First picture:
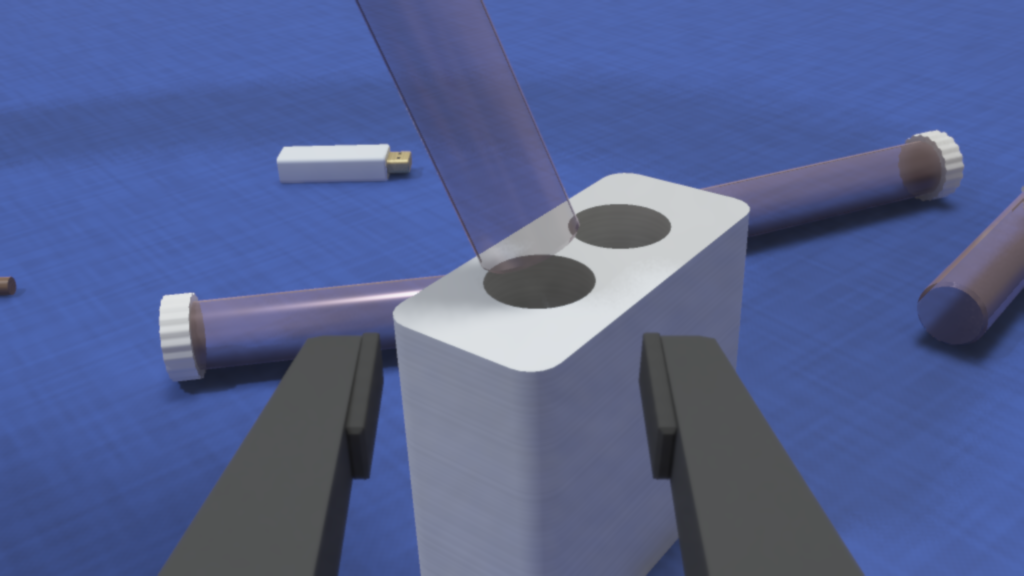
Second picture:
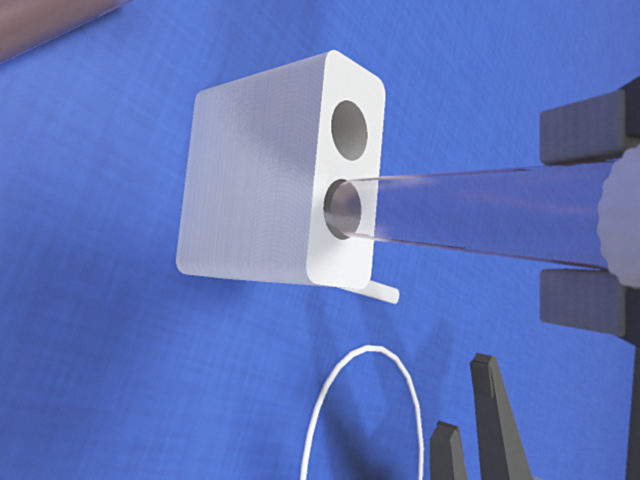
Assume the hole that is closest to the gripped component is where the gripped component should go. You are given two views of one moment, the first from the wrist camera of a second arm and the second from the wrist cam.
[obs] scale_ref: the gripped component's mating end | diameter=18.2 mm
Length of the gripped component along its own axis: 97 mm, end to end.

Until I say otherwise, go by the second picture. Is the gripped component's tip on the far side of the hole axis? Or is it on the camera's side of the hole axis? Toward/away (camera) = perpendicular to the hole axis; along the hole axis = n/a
camera's side

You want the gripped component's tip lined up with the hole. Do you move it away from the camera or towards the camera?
away

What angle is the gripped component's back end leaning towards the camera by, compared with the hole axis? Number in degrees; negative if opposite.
22.8

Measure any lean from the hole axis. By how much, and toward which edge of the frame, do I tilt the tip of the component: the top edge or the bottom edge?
2.3° toward the bottom edge

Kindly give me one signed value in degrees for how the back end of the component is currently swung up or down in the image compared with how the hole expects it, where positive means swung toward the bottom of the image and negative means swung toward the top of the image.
+2.3°
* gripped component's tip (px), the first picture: x=532, y=248
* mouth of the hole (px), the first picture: x=539, y=280
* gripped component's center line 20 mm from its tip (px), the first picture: x=484, y=143
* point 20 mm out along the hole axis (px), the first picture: x=536, y=173
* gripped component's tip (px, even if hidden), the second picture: x=355, y=208
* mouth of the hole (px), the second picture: x=343, y=209
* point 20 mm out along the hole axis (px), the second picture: x=396, y=206
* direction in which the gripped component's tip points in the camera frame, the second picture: [-0.44, -0.07, 0.89]
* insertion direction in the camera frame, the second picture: [-0.75, 0.00, 0.66]
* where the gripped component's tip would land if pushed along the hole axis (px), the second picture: x=340, y=208
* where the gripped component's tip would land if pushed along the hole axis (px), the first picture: x=533, y=278

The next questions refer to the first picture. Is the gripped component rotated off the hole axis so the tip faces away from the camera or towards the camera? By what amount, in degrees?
7.7 deg towards

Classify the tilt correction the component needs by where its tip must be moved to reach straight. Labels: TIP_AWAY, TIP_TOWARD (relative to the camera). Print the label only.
TIP_AWAY

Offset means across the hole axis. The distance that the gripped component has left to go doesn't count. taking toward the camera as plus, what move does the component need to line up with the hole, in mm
+0.7 mm

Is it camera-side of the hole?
No.
